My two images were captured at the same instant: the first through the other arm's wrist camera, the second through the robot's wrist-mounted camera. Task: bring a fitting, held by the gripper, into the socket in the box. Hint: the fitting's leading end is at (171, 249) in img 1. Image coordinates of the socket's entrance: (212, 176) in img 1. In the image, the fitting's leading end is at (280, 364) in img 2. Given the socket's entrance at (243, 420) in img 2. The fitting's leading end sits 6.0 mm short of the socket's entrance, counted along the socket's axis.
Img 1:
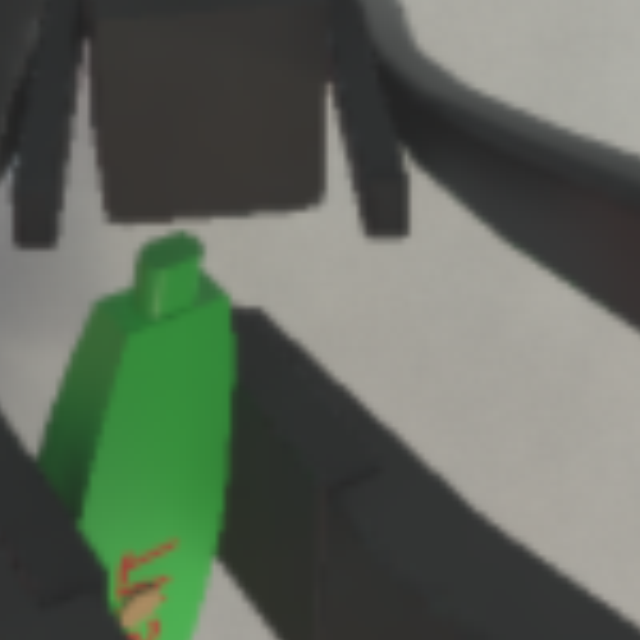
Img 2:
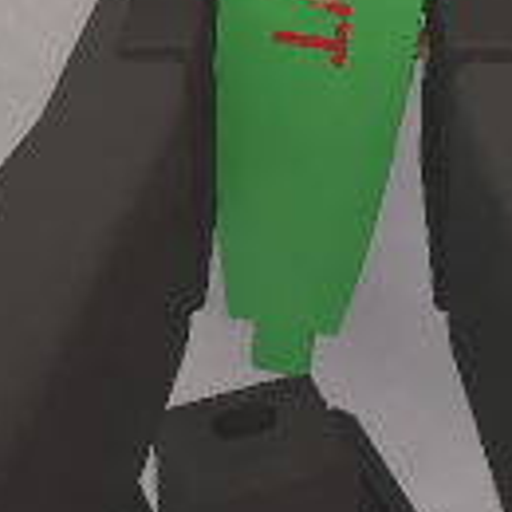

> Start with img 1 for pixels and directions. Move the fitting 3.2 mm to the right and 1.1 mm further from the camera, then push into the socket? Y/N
No. Tilt the fitting's tail end 9° to the right and 4° nearer to the camera, pivoting on its tip. Roll it 30° anticlockwise, as seen from its tail end. Then make that move, and guide it straight in.
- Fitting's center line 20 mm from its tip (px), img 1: (137, 431)
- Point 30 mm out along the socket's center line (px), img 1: (217, 473)
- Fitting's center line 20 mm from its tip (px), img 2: (305, 159)
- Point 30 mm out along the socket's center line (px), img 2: (237, 135)
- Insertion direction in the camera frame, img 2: [-0.01, 0.92, 0.39]
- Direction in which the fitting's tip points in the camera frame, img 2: [-0.12, 0.96, 0.26]
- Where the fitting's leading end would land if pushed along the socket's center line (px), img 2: (280, 416)
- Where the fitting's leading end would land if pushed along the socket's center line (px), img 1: (169, 185)
